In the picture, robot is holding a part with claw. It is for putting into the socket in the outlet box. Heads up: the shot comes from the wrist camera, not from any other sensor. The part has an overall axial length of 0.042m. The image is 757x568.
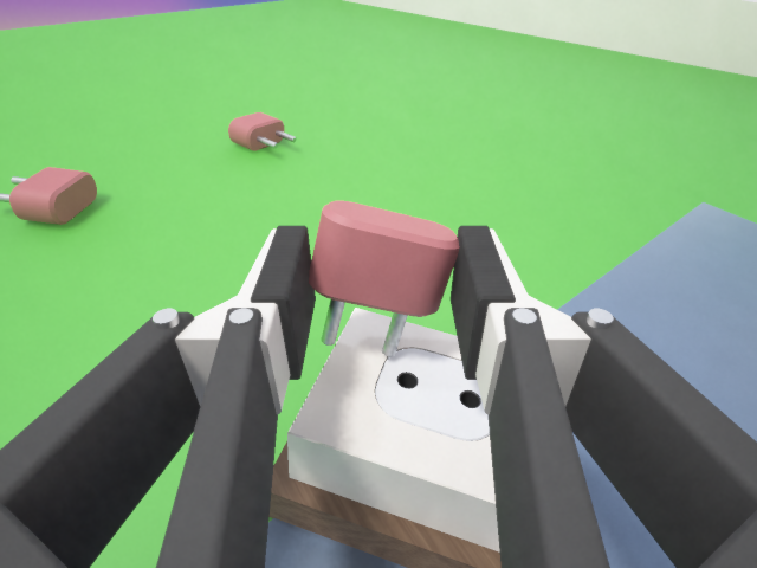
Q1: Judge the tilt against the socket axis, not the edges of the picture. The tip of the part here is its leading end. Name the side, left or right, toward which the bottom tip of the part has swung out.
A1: left
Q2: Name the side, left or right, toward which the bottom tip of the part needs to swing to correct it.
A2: right
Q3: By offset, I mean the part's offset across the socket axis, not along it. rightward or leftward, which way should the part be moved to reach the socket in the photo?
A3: rightward
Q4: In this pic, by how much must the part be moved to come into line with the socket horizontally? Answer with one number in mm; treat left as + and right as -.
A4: -26.0 mm
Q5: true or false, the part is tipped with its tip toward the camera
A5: true
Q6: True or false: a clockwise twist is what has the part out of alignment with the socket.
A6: False
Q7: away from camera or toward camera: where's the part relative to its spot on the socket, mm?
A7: away from camera, 6.7 mm
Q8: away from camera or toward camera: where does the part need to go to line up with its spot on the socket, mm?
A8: toward camera, 6.7 mm
